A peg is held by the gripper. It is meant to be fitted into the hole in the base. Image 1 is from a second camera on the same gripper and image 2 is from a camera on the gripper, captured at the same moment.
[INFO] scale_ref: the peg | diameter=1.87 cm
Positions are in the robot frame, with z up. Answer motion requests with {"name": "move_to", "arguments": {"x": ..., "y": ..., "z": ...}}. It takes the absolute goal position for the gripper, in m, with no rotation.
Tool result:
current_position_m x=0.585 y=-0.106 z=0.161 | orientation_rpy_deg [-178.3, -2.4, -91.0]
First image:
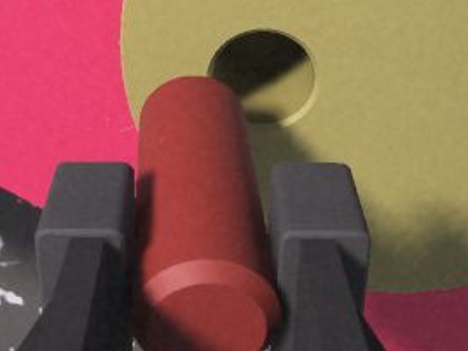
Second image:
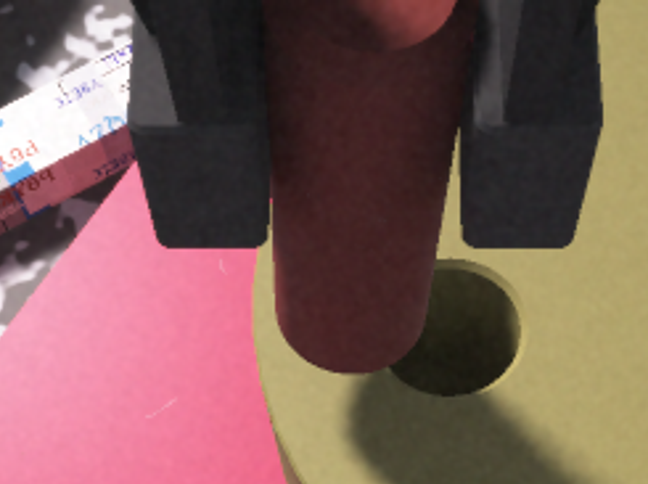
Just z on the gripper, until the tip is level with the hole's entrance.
{"name": "move_to", "arguments": {"x": 0.585, "y": -0.106, "z": 0.152}}
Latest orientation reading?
[-178.3, -2.4, -91.0]
